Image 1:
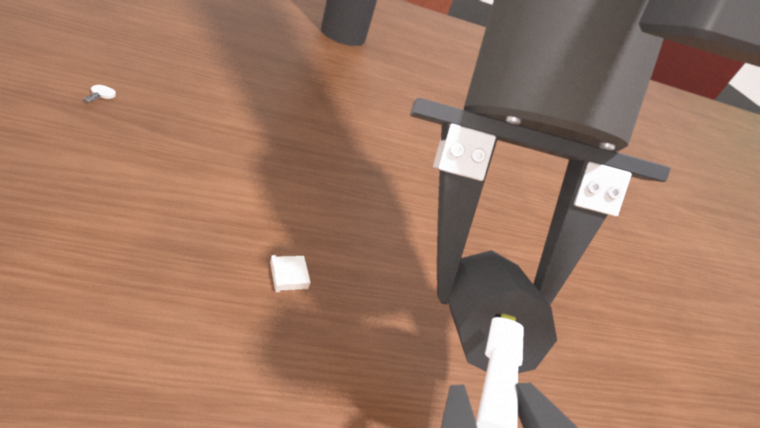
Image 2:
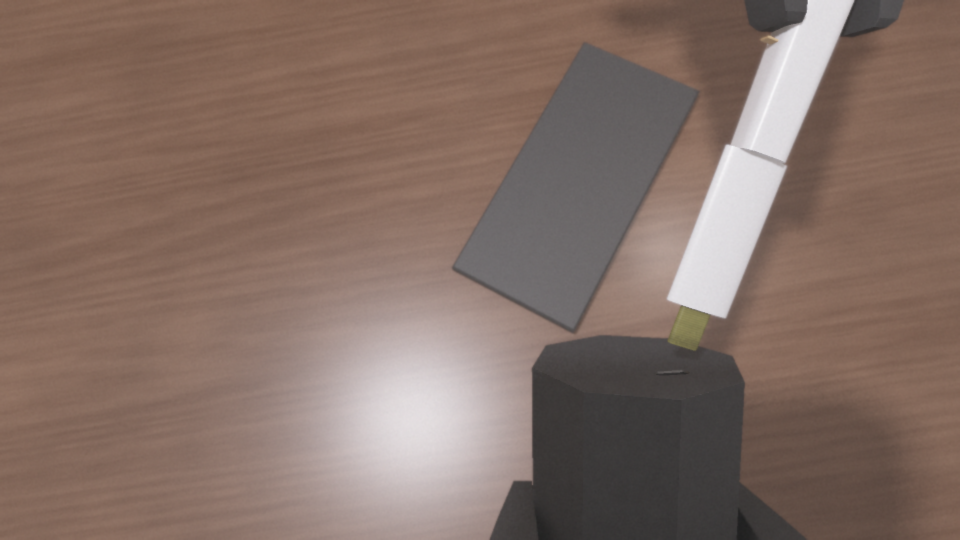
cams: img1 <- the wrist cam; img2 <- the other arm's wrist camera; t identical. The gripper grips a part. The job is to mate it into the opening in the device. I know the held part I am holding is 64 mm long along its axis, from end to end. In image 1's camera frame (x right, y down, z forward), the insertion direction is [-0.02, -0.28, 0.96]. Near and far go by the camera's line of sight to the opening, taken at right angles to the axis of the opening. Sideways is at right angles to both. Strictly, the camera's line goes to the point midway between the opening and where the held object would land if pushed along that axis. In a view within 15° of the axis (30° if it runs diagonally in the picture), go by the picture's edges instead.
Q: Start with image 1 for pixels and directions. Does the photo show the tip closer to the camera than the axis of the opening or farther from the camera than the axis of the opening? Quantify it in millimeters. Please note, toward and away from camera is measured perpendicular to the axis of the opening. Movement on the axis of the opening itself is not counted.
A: closer, 2 mm
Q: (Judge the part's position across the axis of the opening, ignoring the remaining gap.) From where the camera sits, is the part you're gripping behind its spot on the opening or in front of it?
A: In front
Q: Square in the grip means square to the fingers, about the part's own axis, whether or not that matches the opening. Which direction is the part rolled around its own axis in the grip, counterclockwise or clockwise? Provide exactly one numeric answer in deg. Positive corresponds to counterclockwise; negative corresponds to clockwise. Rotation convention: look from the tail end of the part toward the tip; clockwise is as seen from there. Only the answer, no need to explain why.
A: -11
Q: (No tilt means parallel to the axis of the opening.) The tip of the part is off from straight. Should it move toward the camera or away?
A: toward
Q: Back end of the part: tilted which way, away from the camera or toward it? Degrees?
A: Toward the camera, 14°
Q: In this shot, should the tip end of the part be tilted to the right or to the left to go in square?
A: It should be tilted to the left.
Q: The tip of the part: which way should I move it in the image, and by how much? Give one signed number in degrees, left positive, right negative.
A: 13°
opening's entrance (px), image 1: [502, 316]
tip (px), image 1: [508, 316]
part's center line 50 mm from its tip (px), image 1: [498, 401]
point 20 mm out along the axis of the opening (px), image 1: [520, 349]
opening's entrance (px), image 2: [672, 372]
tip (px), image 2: [681, 346]
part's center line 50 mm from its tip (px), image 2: [814, 9]
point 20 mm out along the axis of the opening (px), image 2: [676, 245]
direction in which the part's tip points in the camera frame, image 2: [-0.31, 0.94, 0.15]
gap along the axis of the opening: 5 mm
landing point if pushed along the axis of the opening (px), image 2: [680, 378]
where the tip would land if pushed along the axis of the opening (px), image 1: [504, 309]
